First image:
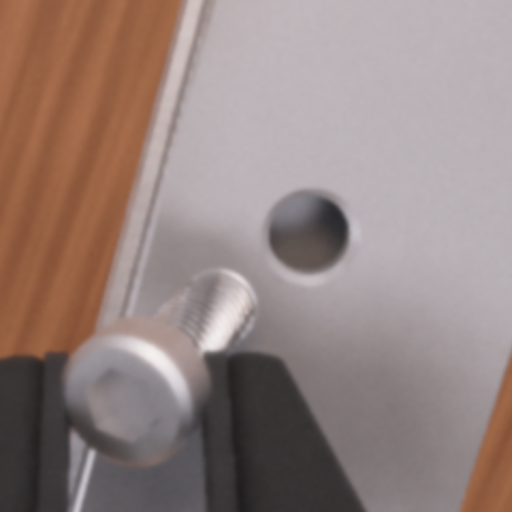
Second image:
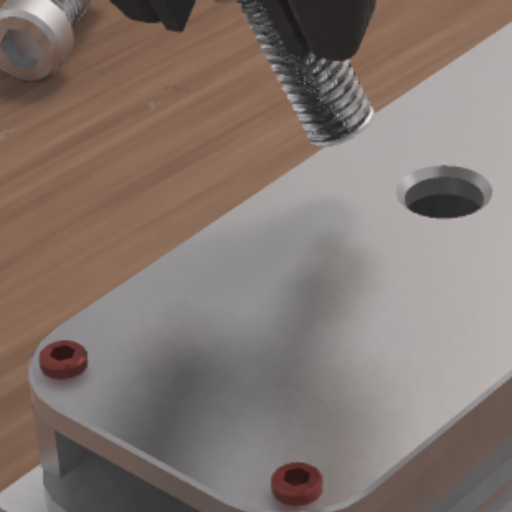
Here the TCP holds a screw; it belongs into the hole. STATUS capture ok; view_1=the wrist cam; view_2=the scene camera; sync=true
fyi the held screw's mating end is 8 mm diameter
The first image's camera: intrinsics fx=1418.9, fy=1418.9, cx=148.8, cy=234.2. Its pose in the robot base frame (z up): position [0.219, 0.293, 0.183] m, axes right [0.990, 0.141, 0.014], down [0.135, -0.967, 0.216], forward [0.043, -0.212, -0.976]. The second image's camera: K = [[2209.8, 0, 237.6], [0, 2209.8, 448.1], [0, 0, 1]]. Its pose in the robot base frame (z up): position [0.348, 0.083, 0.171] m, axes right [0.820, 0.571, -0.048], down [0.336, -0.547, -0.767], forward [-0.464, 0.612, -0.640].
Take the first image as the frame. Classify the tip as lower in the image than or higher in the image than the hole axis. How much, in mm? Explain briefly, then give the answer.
Tip at (222, 303), hole at (310, 237)
Gap along the axis ≈ 8.8 mm
Pushed straight in, it lands at (217, 282)
Its miss has a component of 44.5 px down in the image
Scale that way ≈ 8.98 px/mm
Offset = 44.5 / 8.98 = 5.0 mm
Final answer: Lower, 5.0 mm
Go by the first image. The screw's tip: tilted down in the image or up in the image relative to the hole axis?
Up
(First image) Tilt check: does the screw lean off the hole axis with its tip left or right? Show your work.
Tip at (222, 303)
20 mm back along its center line: (148, 378)
If it were straight, that would be at (237, 362)
The difference has a component of 87.9 px left
At about 11.17 px/mm, that's 87.9 / 11.17 = 7.9 mm
Its back end leans asin(7.9 / 20) = 23° that way, so its tip points right
Final answer: Right
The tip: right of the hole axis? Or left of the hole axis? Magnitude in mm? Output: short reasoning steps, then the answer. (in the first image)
Tip at (222, 303), hole at (310, 237)
Gap along the axis ≈ 8.8 mm
Pushed straight in, it lands at (217, 282)
Its miss has a component of 92.4 px left
Scale that way ≈ 9.22 px/mm
Offset = 92.4 / 9.22 = 10.0 mm
Final answer: Left, 10.0 mm
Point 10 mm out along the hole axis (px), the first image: (322, 258)
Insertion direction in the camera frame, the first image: [-0.01, -0.22, 0.98]
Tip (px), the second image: (342, 127)
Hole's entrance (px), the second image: (444, 191)
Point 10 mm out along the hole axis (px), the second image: (445, 114)
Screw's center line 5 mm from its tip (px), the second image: (323, 89)
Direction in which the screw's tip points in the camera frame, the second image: [0.44, 0.74, 0.51]
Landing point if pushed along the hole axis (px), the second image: (344, 195)
